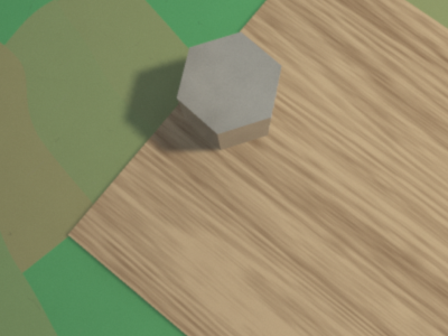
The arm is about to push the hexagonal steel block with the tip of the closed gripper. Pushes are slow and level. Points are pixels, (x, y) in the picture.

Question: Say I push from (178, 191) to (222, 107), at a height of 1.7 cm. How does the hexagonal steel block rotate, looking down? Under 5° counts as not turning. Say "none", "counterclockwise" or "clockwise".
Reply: none
